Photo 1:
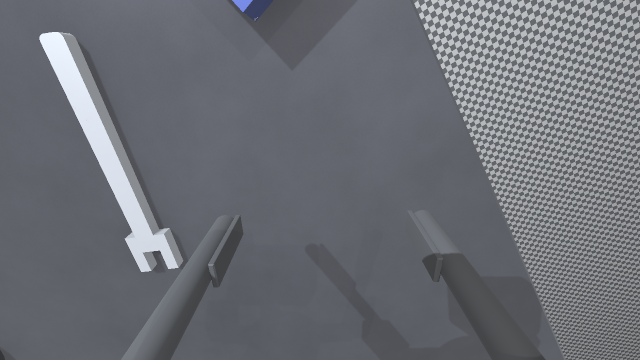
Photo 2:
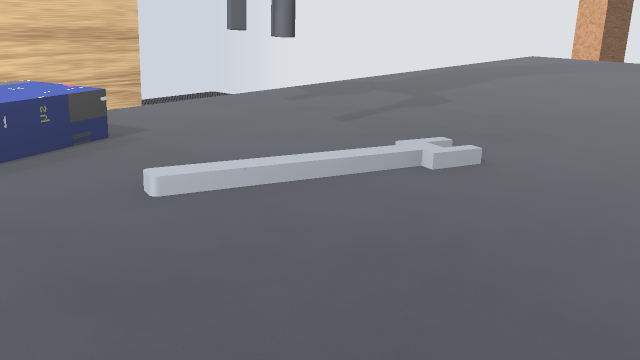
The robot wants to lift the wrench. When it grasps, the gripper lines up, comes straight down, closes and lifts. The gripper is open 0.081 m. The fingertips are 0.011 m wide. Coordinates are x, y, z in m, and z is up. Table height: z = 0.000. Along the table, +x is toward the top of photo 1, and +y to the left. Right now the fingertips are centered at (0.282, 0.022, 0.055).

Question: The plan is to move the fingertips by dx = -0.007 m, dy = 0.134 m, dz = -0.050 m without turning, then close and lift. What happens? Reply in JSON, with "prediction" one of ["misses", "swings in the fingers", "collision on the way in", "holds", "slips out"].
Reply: {"prediction": "holds"}

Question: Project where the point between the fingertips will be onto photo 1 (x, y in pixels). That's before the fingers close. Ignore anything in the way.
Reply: (125, 192)

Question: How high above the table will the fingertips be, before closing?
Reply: 0.005 m

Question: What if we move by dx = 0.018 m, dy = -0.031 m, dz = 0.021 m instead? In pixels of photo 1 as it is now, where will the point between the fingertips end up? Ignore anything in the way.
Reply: (404, 209)

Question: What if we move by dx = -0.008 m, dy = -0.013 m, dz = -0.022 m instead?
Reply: (345, 213)

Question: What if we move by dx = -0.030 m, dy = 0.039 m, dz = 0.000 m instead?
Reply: (251, 271)

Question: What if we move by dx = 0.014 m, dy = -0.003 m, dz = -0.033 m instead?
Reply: (328, 172)

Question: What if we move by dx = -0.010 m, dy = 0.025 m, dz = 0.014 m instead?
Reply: (270, 257)

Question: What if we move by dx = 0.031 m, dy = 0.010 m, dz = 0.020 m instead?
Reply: (298, 179)

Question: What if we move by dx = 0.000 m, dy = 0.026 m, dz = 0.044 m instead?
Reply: (250, 291)
